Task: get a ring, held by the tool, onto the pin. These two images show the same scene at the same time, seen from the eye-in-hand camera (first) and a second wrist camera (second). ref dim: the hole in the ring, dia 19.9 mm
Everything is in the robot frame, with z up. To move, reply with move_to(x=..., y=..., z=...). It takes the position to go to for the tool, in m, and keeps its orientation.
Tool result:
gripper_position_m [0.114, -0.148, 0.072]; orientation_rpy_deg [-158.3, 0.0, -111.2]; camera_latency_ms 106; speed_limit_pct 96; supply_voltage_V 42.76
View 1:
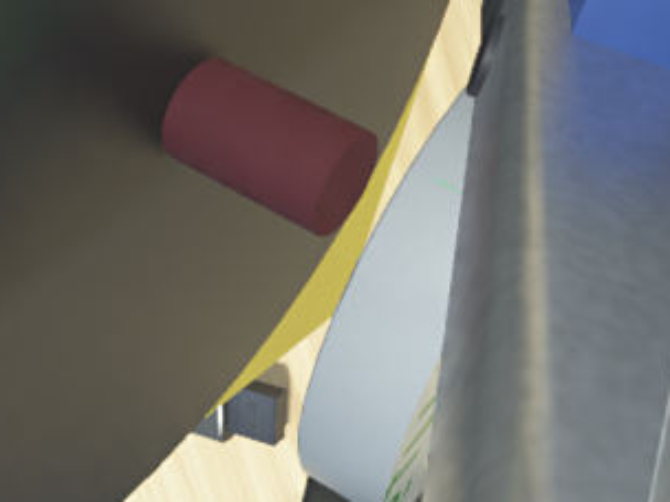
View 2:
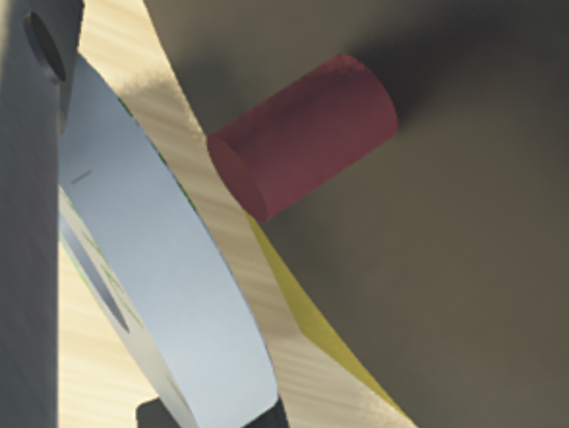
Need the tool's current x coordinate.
0.114 m

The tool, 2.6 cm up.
move_to(x=0.114, y=-0.148, z=0.098)
